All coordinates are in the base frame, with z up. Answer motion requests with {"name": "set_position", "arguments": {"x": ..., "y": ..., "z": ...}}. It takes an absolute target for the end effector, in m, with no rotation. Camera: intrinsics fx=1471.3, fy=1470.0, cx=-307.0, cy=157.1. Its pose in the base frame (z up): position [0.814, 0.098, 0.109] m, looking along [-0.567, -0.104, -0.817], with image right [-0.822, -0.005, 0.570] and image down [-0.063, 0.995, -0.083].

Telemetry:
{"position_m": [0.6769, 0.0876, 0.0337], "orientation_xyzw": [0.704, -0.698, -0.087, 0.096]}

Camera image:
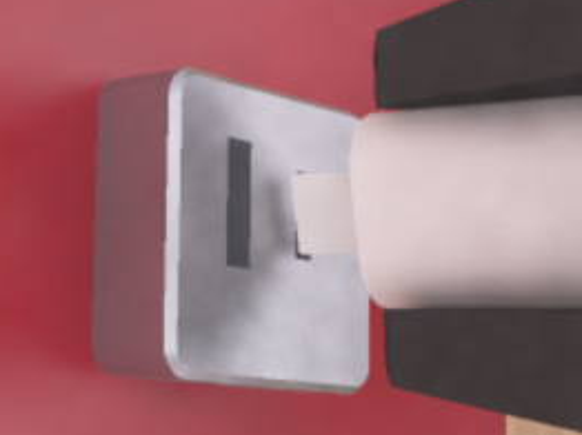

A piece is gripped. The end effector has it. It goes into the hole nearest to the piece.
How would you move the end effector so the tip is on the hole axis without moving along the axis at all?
{"name": "set_position", "arguments": {"x": 0.6744, "y": 0.0877, "z": 0.0337}}
